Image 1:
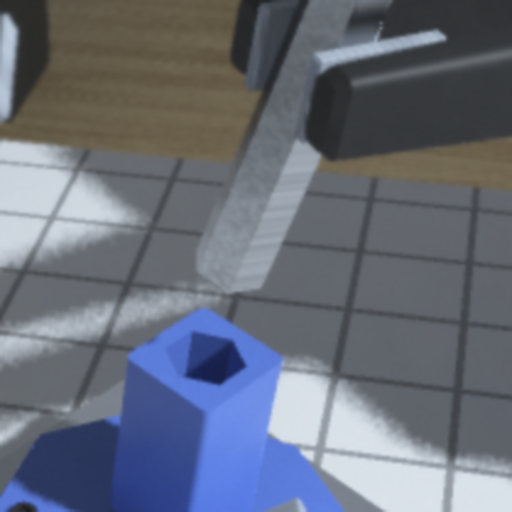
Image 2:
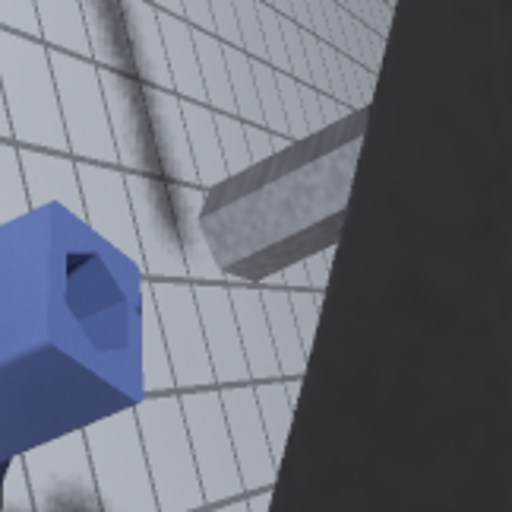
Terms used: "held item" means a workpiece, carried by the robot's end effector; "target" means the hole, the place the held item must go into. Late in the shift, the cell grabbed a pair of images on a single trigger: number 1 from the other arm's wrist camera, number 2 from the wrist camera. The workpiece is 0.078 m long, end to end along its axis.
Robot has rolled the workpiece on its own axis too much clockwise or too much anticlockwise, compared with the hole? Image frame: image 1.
clockwise
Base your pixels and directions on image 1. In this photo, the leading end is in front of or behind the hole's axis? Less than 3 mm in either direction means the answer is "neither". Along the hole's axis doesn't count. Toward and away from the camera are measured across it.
neither
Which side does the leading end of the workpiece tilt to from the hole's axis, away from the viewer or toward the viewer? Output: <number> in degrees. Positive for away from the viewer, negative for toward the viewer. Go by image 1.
1
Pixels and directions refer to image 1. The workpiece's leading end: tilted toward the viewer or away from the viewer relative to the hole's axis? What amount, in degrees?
away, 1°
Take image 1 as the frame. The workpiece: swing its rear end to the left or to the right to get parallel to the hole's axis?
left
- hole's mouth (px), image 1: (205, 357)
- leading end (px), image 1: (229, 267)
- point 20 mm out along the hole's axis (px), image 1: (220, 266)
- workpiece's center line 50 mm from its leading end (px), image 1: (339, 12)
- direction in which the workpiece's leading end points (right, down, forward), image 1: [-0.25, 0.72, 0.65]
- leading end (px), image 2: (232, 234)
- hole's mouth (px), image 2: (97, 301)
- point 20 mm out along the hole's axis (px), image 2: (235, 239)
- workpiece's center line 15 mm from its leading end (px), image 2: (330, 185)
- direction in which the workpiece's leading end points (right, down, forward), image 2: [-0.82, 0.42, 0.39]
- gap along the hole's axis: 20 mm
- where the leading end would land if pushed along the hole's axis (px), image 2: (90, 298)
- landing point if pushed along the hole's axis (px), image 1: (213, 361)
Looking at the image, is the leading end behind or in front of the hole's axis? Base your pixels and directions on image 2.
in front
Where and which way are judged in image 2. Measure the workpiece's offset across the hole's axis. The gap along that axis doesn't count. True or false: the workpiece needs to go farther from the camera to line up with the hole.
True
